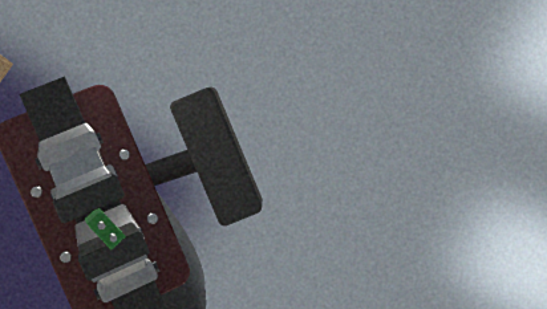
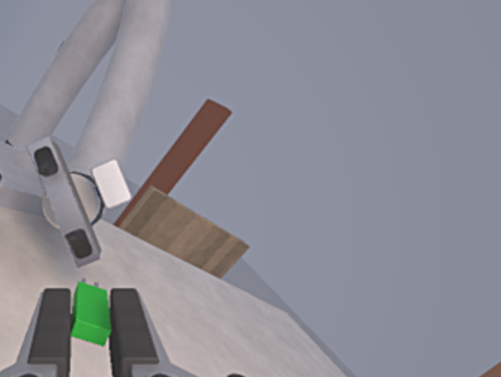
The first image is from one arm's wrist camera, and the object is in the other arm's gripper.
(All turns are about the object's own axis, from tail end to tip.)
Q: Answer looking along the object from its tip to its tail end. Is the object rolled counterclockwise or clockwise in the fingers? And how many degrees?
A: Counterclockwise, 19°
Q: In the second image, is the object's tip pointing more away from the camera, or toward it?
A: Away
